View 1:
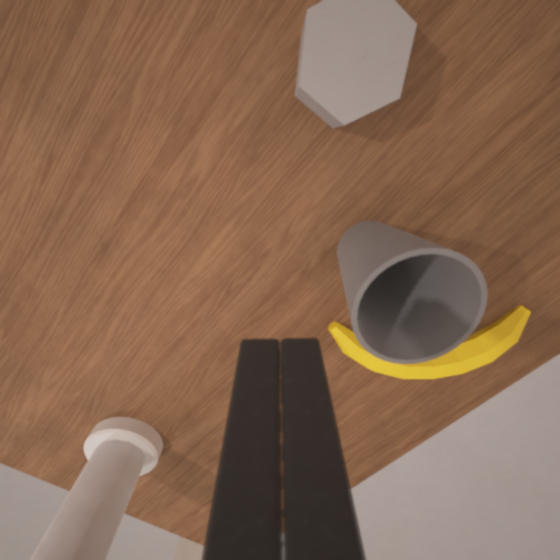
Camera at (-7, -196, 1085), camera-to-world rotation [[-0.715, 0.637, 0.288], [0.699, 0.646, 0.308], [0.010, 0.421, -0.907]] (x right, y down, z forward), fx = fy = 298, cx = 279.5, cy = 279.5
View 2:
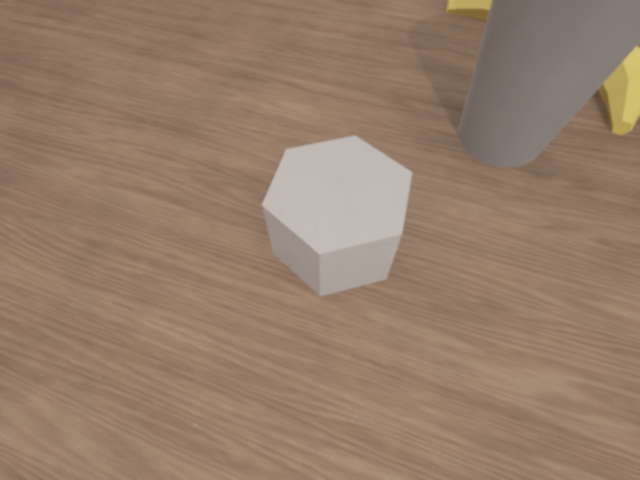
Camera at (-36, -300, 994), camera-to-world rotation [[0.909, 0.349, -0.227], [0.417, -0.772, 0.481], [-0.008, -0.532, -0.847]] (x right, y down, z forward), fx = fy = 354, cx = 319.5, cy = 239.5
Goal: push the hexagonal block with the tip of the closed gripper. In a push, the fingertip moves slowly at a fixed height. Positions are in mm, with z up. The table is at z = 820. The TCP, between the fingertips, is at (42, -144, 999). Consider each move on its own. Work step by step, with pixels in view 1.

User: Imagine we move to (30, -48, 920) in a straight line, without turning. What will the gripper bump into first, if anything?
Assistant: Path of the gripper's tip: (280, 359) to (389, 353)
Height above the table: 179 mm to 100 mm
After 107 mm, a finger hits the cup at (361, 345).
Answer: The cup

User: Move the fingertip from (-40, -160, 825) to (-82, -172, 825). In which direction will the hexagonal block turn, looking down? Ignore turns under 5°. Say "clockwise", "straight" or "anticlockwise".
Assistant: Center of mass: (347, 64)
Path: (338, 146) to (371, 89)
Looking along the push, its line passes 25 mm right of the center of mass.
Pushing on the right turns it counterclockwise.
Answer: anticlockwise
